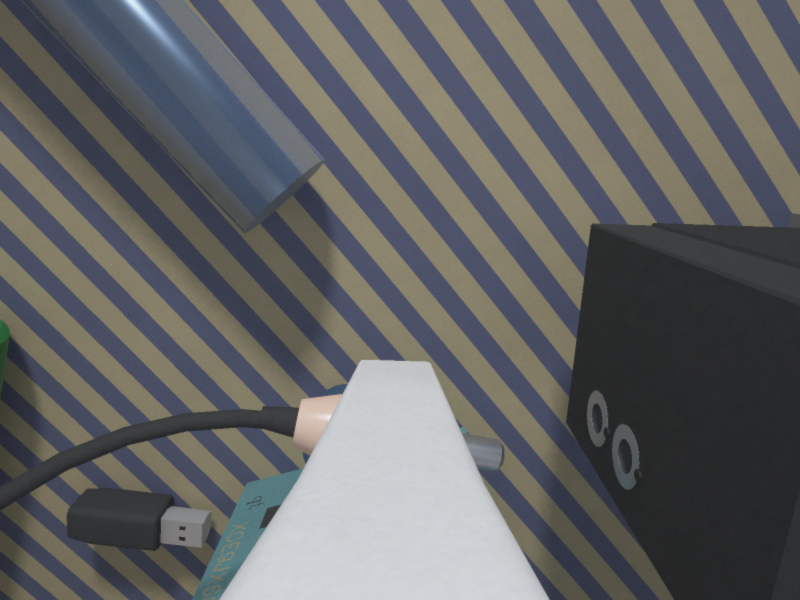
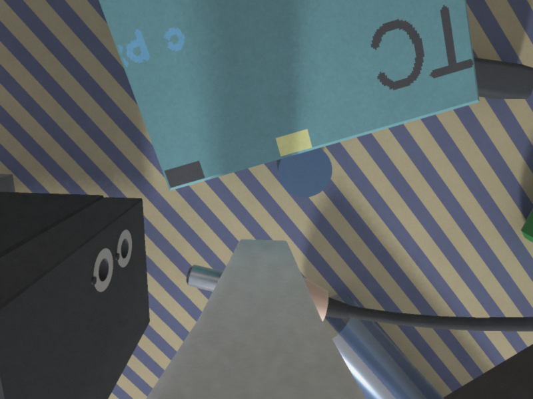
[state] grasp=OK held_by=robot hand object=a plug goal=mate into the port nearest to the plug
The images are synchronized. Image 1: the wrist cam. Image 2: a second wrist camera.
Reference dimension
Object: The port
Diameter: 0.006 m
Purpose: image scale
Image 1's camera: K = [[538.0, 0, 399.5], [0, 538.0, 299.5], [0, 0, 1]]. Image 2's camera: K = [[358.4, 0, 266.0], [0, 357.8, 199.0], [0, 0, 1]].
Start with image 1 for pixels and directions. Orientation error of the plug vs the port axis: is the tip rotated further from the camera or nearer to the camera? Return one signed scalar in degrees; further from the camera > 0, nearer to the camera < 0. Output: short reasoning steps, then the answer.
If it were straight, the plug would be seen about 79° from end-on
It's seen about 70° from end-on
Its tail end leans 79 - 70 = 9° nearer to the camera, so its tip points further from the camera
So: 9
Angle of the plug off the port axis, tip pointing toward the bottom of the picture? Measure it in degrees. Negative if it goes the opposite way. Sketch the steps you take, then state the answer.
Tip at (500, 455)
30 mm back along its center line: (329, 428)
If it were straight, that would be at (328, 450)
The difference has a component of 22.2 px toward the top of the picture
At about 6.07 px/mm, that's 22.2 / 6.07 = 3.7 mm
Its tail end leans asin(3.7 / 30) = 7° that way, so its tip points toward the bottom of the picture
So: 7
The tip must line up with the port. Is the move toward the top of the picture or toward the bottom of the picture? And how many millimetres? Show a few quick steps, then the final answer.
Tip at (500, 455), port at (625, 456)
Gap along the axis ≈ 22.1 mm
Pushed straight in, it lands at (627, 459)
Its miss has a component of 3.4 px toward the bottom of the picture
Scale that way ≈ 5.97 px/mm
Offset = 3.4 / 5.97 = 0.6 mm
So: 0.6 mm up
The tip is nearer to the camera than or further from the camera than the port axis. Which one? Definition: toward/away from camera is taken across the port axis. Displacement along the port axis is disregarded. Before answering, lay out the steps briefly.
Image 1: tip at (500, 455), port at (625, 456)
Image 2: tip at (188, 274), port at (103, 269)
Let g be the gap along the axis, d the offset away from image 1's camera, and s the offset downward in image 1
s ≈ 0.6 mm
In image 1 it looks 20.1 mm out along the axis: 0.92 g + 0.39 d = 20.1
In image 2 it looks 0.5 mm across the axis (down is positive): -0.85 d - 0.53 s = 0.5
Solving: g = 22.3 mm, d = -1.0 mm
So: Nearer
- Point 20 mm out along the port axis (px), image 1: (511, 452)
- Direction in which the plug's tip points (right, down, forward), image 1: [0.98, 0.19, 0.12]
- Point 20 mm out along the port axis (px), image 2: (181, 272)
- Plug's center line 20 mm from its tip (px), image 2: (264, 292)
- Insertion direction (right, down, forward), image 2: [-1.00, -0.03, 0.00]
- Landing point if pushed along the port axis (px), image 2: (101, 271)
